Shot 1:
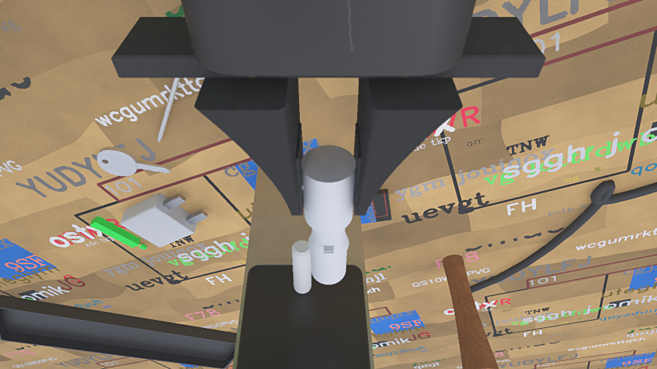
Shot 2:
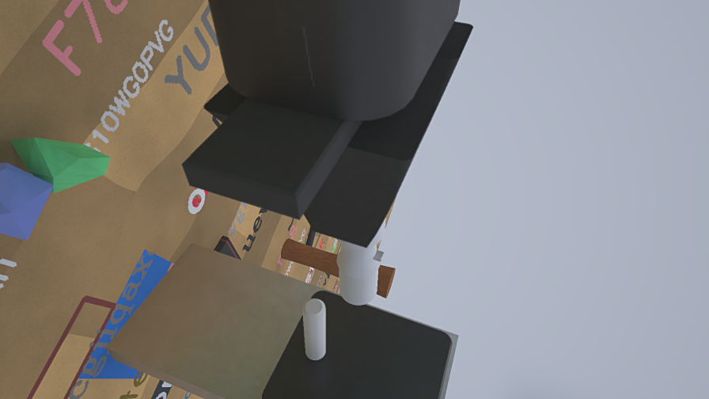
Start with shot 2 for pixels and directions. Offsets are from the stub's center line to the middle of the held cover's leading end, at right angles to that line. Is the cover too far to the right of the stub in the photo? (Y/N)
Y

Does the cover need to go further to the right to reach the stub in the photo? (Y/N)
N

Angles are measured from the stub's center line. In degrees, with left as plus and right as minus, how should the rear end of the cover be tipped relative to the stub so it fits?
-3°

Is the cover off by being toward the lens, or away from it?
Away from the lens, 6.0 mm.

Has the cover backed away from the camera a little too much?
Yes
